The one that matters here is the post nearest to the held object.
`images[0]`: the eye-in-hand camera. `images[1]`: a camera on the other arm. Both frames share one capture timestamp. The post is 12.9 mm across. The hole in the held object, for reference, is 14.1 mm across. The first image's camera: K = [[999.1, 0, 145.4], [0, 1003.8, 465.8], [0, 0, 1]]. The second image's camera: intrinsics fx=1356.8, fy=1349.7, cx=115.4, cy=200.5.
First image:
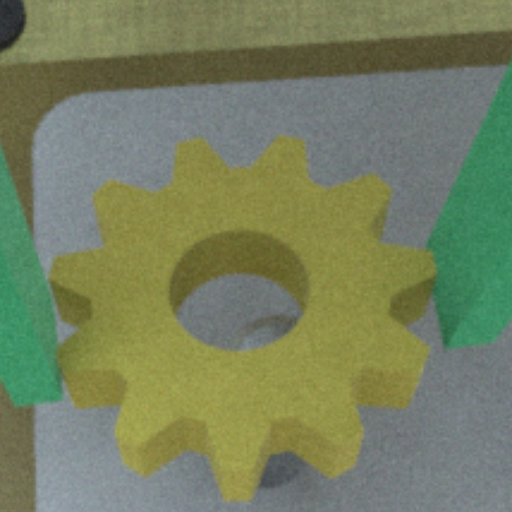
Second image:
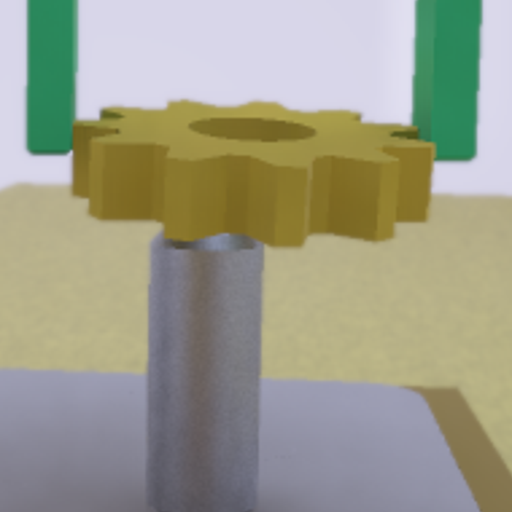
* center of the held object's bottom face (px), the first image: [239, 330]
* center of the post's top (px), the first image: [281, 364]
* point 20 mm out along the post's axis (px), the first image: [298, 285]
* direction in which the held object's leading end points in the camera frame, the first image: [0.09, 0.38, 0.92]
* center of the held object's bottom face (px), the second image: [248, 200]
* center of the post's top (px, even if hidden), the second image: [206, 228]
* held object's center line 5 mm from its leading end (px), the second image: [250, 156]
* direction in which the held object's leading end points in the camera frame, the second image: [-0.03, 0.97, 0.24]
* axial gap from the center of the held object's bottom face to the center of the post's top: 3.6 mm
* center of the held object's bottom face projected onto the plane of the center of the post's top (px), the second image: [247, 232]
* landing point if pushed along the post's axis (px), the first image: [237, 342]
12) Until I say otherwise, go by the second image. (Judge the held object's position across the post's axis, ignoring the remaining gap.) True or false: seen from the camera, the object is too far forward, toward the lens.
True
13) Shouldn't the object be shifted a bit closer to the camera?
No
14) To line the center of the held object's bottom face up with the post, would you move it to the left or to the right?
left
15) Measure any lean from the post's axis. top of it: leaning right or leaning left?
right
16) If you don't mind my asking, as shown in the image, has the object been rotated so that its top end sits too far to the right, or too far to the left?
Its top end sits 2° too far to the right.
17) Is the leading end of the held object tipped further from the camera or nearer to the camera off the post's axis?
further
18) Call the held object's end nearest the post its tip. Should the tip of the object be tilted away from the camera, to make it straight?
No
